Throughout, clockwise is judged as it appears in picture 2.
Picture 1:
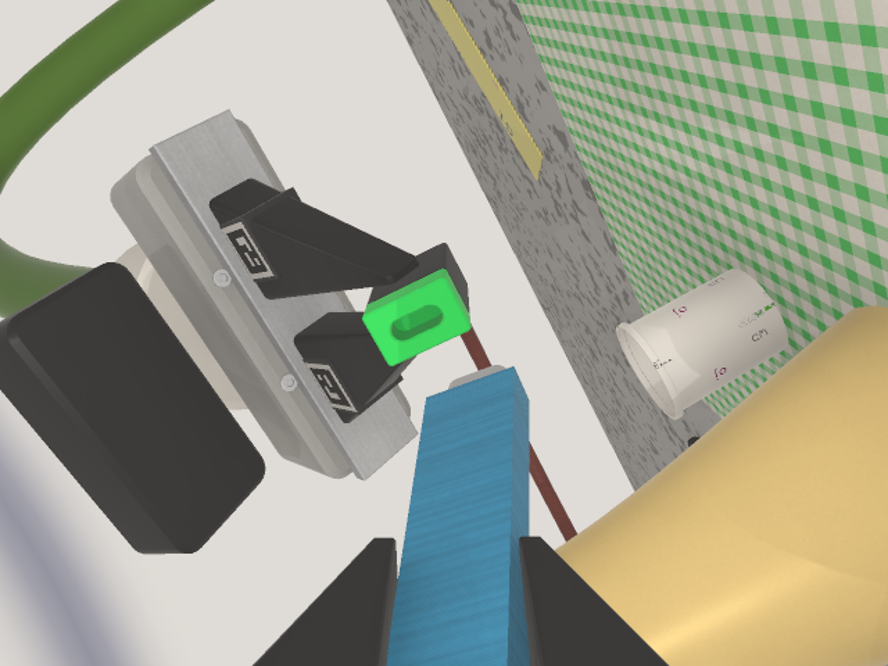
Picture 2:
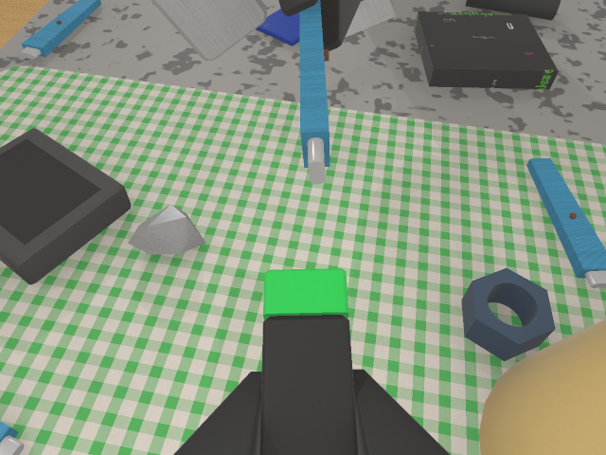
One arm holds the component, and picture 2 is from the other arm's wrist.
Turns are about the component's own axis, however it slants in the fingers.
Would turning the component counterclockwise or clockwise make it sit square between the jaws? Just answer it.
counterclockwise

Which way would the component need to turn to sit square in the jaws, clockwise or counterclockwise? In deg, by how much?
counterclockwise, 22.9°
